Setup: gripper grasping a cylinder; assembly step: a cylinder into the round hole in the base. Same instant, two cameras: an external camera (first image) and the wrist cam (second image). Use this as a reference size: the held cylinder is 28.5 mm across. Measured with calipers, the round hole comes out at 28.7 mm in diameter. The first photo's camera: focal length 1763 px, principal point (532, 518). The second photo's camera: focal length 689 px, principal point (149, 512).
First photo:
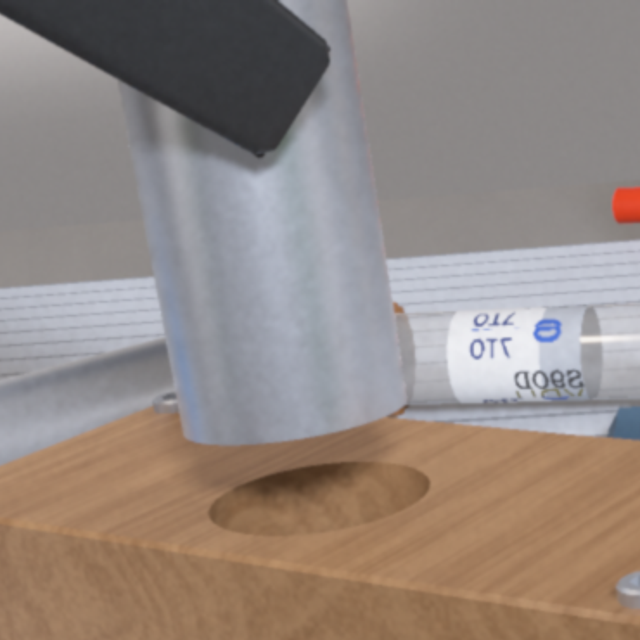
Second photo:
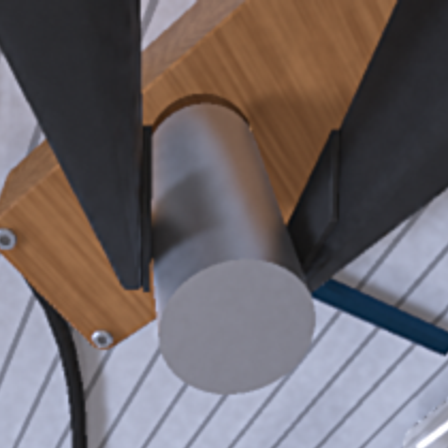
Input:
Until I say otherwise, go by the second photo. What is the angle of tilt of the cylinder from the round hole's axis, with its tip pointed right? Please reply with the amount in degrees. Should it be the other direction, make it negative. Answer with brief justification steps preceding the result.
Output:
Tip at (201, 166)
50 mm back along its center line: (223, 269)
If it were straight, that would be at (208, 271)
The difference has a component of 15.1 px right
At about 4.96 px/mm, that's 15.1 / 4.96 = 3.0 mm
Its rear end leans asin(3.0 / 50) = 3° that way, so its tip points left
Answer: -3
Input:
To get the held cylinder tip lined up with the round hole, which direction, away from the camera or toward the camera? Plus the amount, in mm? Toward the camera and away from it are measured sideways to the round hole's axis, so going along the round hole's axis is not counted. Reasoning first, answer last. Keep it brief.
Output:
The second photo: tip at (201, 166), round hole at (199, 154)
The first photo: tip at (295, 414), round hole at (319, 496)
Let g be the gap along the axis, d the offset away from the second photo's camera, and s the offset to the right in the second photo
s ≈ 0.2 mm
In the second photo it looks 2.8 mm out along the axis: 0.37 g + 0.93 d = 2.8
In the first photo it looks 10.7 mm out along the axis: 0.95 g + 0.09 d + 0.29 s = 10.7
Solving: g = 11.3 mm, d = -1.5 mm
Answer: Away, 1.5 mm
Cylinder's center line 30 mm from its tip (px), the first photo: (255, 176)
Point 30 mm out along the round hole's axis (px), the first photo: (285, 267)
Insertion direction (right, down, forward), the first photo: [0.10, 0.94, 0.33]
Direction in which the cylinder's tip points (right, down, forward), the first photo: [0.13, 0.95, 0.28]
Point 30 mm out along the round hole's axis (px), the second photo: (203, 206)
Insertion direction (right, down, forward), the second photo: [0.02, -0.75, 0.66]
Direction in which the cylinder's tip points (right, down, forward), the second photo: [-0.04, -0.75, 0.66]
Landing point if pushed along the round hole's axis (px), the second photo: (200, 148)
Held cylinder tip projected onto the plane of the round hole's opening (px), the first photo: (308, 498)
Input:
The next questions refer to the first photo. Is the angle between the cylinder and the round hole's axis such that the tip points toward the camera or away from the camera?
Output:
Toward
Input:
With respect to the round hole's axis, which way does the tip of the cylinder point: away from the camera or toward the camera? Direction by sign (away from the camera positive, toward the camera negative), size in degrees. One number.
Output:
-3
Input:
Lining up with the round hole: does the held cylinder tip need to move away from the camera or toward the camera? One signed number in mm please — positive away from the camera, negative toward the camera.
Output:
0.2
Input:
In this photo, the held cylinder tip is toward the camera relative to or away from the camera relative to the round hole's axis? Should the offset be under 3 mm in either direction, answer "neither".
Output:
neither
